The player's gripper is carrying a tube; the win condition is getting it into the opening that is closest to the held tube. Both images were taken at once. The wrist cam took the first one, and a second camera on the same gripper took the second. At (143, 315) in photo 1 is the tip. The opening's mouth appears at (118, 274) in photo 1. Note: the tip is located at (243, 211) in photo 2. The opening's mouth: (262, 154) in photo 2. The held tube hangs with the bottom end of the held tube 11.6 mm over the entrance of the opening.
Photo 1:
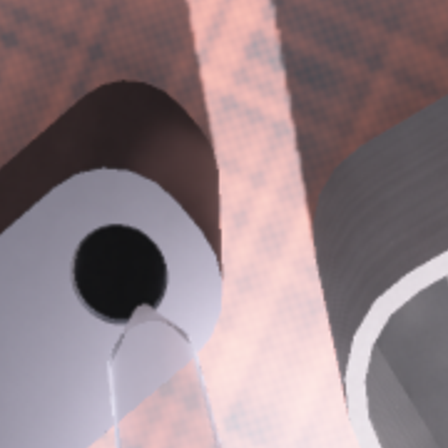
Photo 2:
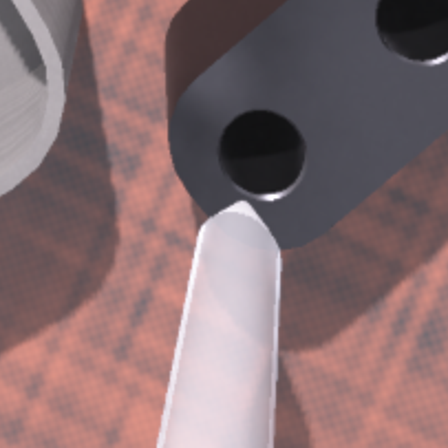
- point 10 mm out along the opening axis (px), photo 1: (112, 319)
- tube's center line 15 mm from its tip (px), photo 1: (160, 402)
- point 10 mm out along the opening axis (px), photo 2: (272, 193)
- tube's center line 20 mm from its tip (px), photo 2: (231, 312)
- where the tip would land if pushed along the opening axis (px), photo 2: (234, 164)
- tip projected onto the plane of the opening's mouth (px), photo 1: (149, 263)
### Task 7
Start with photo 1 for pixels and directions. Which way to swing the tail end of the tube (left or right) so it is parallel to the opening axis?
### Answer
left
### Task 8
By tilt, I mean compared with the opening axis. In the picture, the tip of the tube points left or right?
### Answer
left
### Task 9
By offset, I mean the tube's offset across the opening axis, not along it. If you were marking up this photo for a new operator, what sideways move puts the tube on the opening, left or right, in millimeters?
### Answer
Left, 4 mm
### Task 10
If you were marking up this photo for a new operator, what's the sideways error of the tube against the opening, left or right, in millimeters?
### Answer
Right, 4 mm
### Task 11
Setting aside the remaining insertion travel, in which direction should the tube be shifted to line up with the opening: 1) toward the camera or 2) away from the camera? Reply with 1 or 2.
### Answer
2
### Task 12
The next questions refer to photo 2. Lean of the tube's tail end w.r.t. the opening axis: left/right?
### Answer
left
